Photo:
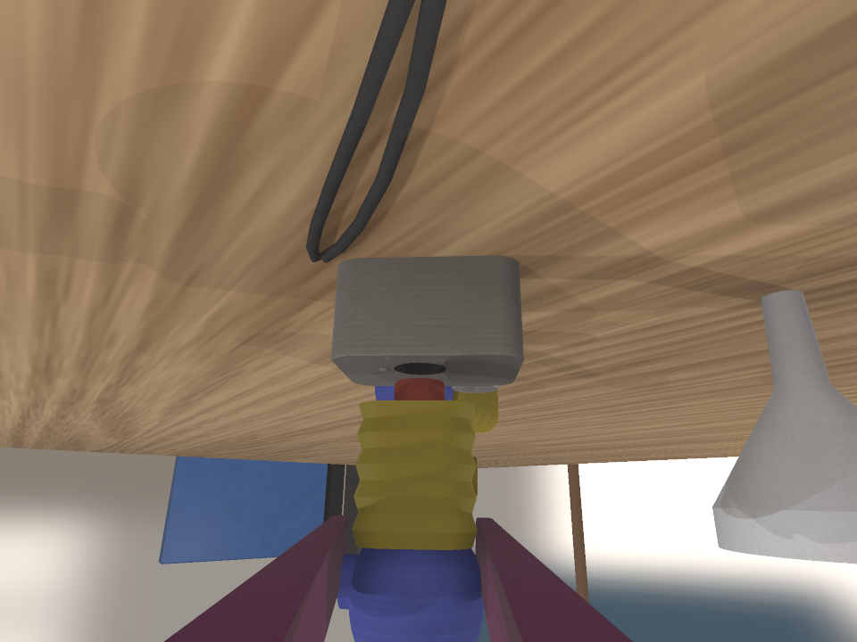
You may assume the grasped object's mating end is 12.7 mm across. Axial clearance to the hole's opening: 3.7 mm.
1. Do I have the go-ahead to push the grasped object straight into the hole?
Yes. It's lined up and straight, so slide it straight in.
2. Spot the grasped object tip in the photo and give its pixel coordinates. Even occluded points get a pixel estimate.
[419, 383]
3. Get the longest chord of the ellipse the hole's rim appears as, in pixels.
52 px
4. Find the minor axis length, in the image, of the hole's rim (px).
12 px
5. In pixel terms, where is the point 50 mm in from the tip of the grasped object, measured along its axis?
[416, 604]
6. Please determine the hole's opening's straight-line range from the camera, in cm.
13.1 cm
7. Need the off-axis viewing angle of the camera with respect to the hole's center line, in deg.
77°
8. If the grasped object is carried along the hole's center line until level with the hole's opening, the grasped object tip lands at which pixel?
[420, 368]
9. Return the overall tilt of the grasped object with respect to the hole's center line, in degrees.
0°
